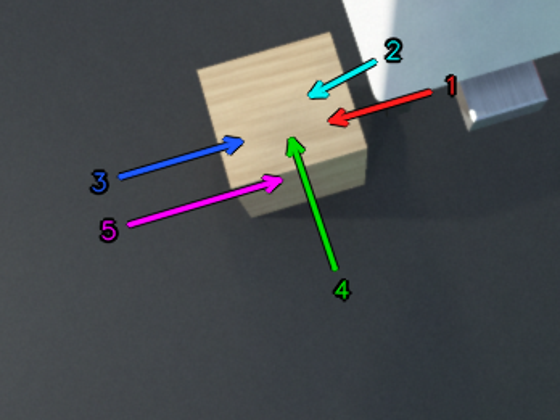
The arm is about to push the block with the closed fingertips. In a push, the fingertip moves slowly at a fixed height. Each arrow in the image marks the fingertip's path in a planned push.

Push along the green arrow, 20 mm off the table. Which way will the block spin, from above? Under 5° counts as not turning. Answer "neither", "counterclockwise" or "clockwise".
neither
